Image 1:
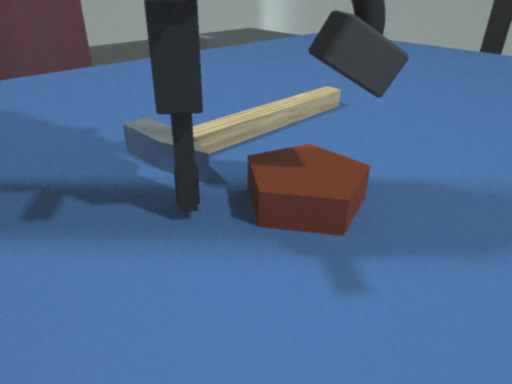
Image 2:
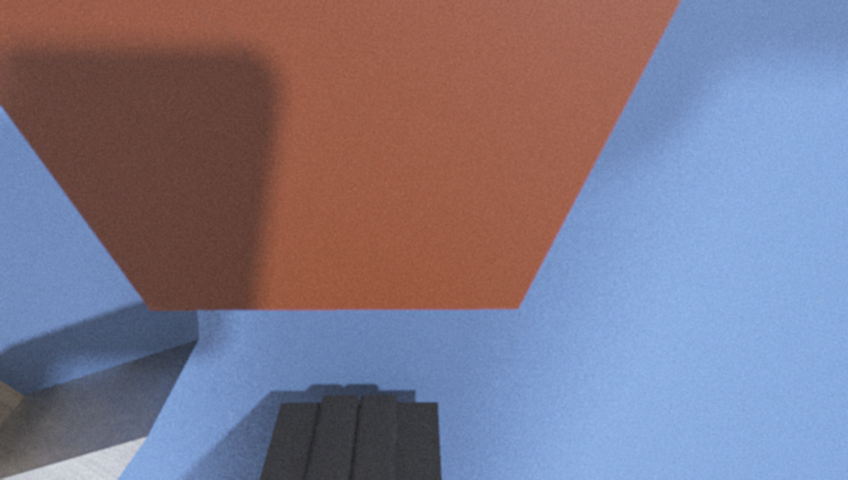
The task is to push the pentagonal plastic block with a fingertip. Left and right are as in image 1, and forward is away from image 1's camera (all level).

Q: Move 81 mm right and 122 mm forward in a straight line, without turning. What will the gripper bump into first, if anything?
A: The hammer
